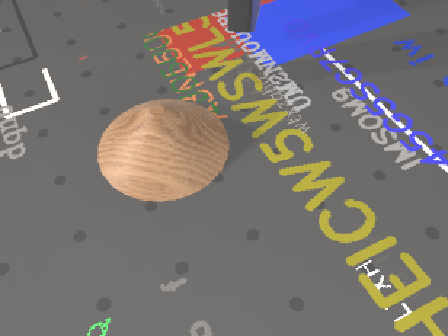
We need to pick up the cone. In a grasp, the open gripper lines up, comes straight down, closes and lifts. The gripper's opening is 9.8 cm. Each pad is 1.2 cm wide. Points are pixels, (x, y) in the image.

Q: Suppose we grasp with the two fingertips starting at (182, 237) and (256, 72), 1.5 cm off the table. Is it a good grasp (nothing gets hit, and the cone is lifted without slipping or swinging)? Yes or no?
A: No
